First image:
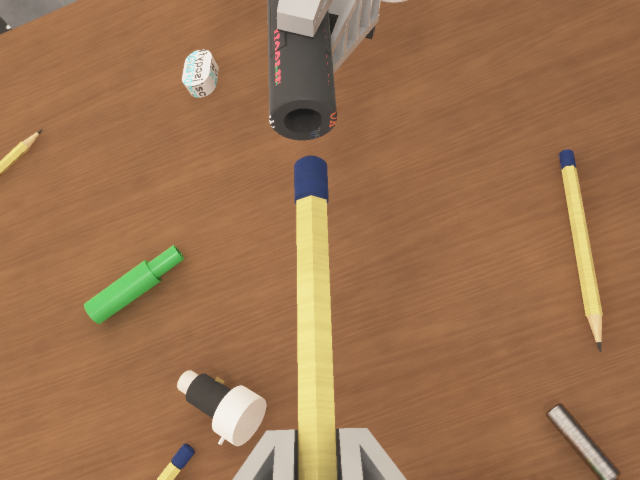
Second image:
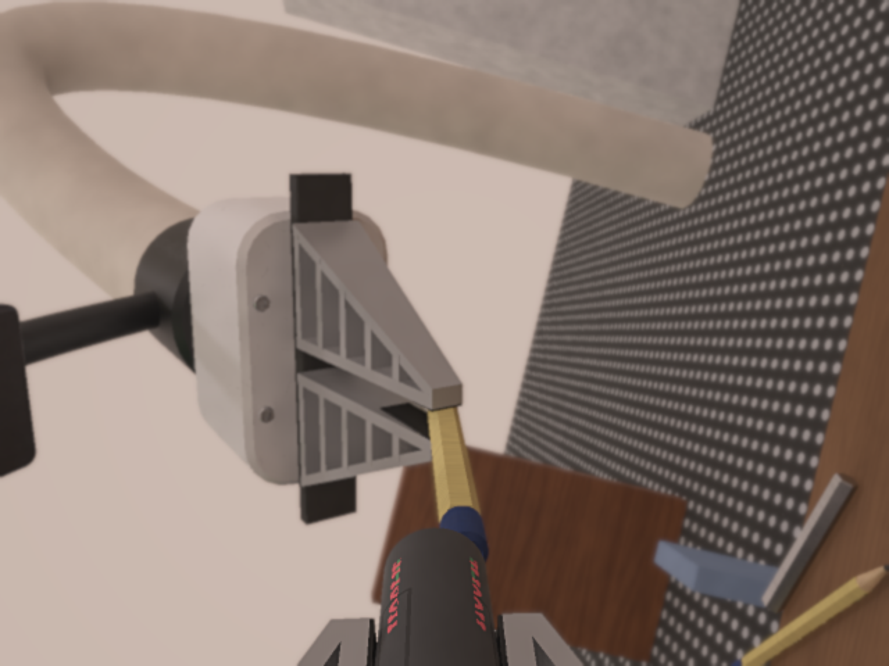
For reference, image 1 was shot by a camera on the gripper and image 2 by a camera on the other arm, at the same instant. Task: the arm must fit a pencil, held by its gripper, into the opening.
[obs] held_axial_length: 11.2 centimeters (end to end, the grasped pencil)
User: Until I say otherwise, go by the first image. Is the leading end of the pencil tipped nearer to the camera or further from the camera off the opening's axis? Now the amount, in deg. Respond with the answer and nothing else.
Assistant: further, 2°
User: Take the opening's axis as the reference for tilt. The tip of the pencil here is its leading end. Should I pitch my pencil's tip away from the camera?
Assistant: No.
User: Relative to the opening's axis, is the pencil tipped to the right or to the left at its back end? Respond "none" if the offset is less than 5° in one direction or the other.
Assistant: none
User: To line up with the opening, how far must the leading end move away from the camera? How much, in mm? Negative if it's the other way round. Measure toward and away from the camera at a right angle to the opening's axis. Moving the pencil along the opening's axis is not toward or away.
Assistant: -5
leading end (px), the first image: (310, 162)
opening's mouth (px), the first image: (303, 121)
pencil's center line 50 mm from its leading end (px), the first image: (315, 381)
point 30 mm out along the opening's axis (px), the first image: (309, 239)
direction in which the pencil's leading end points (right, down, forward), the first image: [-0.03, -0.88, 0.48]
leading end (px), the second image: (466, 555)
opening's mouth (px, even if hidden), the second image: (435, 573)
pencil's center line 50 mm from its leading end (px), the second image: (447, 440)
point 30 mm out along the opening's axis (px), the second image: (433, 492)
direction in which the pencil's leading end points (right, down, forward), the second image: [0.06, 0.24, -0.97]
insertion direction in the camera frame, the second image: [0.02, 0.22, -0.98]
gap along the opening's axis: 8 mm
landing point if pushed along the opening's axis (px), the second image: (468, 581)
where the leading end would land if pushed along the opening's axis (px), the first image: (309, 134)
